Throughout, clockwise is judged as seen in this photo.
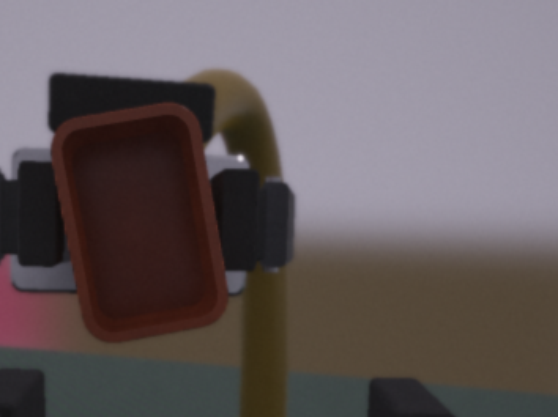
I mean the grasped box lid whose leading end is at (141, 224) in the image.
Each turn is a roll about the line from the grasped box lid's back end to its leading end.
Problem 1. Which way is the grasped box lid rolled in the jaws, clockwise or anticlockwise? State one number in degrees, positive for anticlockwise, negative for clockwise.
12
